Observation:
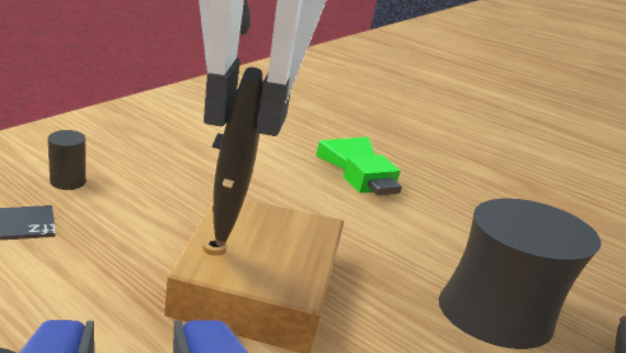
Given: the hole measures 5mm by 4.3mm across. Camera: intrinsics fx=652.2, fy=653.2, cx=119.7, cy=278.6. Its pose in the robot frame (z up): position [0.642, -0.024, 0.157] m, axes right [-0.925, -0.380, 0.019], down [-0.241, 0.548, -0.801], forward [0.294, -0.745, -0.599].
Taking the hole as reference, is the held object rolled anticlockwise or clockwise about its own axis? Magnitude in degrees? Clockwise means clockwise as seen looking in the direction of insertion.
Unclear from this view: somewhere between 32 degrees clockwise and 16 degrees anticlockwise. I'd look again from closer, or from another side.
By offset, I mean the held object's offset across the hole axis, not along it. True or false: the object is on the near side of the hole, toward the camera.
True
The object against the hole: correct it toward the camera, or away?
away
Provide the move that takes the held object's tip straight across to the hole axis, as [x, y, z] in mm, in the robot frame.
[2.3, -1.0, 0.0]
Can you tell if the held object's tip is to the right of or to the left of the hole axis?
Right
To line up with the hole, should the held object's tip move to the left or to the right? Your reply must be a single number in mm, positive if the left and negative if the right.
2.0
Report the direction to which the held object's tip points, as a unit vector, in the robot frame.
[0.10, -0.36, -0.93]
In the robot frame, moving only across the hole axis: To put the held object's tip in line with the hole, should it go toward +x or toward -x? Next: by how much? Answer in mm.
2.3 mm +x
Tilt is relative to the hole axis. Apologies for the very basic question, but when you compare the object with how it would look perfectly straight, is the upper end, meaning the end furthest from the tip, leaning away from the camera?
No
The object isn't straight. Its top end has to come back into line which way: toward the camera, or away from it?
away
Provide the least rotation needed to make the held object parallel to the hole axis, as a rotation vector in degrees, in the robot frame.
[21, 6, 0]
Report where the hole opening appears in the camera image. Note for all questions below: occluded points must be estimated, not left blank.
(215, 243)
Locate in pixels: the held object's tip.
(220, 243)
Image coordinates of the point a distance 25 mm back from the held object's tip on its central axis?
(228, 202)
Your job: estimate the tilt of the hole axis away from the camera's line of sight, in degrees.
57
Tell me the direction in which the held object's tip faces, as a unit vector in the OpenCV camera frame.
[0.02, 0.52, 0.85]
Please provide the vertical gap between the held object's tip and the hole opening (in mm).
1.3
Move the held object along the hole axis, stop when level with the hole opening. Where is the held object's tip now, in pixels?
(220, 246)
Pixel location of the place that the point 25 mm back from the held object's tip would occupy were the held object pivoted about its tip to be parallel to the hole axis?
(228, 184)
